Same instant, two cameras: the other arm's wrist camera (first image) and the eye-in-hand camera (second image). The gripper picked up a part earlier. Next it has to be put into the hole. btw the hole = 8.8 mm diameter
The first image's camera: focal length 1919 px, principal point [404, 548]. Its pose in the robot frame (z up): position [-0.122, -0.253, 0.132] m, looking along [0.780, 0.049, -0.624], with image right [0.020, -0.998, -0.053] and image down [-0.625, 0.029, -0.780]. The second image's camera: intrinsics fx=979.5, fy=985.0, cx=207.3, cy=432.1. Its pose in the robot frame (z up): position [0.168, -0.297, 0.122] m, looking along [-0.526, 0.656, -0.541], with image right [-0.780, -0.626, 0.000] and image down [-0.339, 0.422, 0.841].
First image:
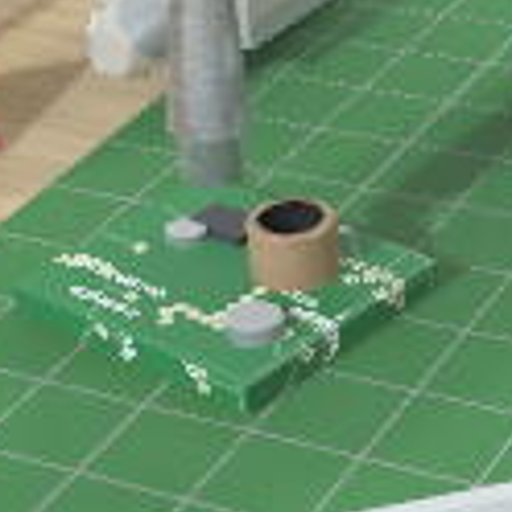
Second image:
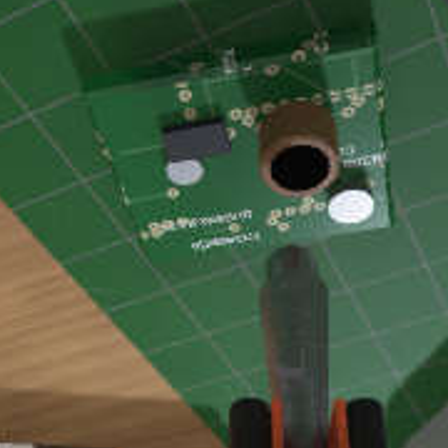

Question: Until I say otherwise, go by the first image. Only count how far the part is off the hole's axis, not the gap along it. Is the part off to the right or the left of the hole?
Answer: It's off to the left.
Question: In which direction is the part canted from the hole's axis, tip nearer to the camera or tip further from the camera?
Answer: nearer
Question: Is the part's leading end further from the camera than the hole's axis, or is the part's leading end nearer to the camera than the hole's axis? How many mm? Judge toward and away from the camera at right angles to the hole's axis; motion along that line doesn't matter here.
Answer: 4.3 mm nearer
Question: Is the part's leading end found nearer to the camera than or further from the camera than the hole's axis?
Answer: nearer
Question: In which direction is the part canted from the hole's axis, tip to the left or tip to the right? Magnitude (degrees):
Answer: 3° left
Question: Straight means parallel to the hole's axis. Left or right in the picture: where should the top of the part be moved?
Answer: Left
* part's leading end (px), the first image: [213, 175]
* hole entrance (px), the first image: [290, 217]
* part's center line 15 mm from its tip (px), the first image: [205, 59]
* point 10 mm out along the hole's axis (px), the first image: [283, 146]
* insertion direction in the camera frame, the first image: [0.05, 0.78, 0.62]
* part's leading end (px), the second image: [291, 263]
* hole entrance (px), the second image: [300, 168]
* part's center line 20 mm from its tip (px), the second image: [298, 367]
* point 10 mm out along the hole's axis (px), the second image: [303, 218]
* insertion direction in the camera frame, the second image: [0.00, -0.84, 0.54]
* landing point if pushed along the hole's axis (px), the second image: [288, 218]
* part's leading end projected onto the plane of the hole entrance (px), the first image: [221, 241]
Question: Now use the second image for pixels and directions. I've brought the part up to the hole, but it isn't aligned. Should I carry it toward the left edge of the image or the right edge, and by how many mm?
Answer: The right edge, 2.2 mm
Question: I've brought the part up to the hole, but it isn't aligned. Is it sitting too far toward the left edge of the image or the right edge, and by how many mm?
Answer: The left edge, 2.2 mm
